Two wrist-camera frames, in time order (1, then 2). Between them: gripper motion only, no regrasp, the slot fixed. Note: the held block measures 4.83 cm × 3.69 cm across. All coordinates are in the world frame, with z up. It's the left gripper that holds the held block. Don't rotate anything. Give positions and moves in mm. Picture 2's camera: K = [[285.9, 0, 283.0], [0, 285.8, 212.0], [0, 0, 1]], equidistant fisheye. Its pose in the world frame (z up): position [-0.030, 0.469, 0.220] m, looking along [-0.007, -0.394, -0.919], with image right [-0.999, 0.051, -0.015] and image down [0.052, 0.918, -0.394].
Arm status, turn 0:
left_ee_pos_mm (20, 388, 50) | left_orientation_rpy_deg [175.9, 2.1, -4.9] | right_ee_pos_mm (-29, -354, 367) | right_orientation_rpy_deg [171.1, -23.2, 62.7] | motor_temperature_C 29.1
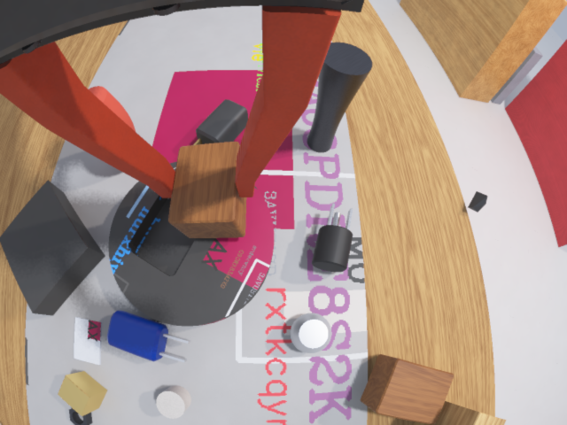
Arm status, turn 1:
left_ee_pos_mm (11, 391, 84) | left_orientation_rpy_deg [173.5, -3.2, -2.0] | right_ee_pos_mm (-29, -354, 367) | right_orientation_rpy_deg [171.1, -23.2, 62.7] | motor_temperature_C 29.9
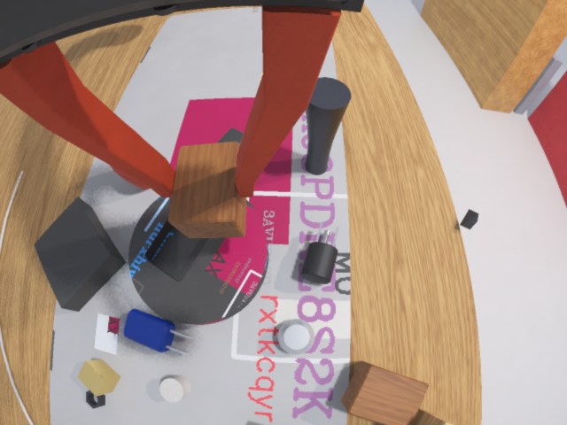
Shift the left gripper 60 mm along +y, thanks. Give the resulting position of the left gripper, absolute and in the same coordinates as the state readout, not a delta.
(11, 451, 84)
